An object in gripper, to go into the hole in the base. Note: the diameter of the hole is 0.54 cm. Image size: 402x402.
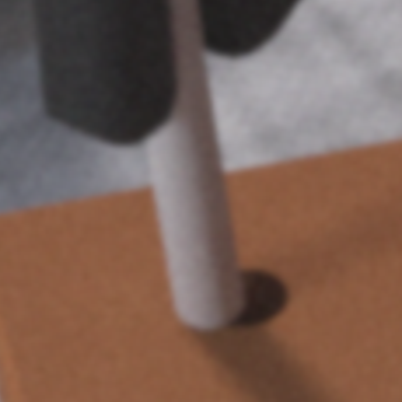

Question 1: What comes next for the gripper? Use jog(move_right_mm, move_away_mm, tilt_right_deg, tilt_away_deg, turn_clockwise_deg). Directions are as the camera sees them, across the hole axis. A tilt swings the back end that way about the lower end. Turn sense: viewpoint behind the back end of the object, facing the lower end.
jog(2.0, 1.0, 3, 9, 0)
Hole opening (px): (243, 297)
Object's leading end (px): (210, 305)
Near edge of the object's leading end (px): (213, 331)
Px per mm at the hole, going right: 17.0
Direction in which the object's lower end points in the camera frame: [0.12, 0.67, 0.73]
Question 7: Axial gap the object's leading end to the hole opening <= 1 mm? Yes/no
Yes
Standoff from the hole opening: 0.4 mm
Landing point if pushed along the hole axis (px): (211, 311)
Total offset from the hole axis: 2.2 mm
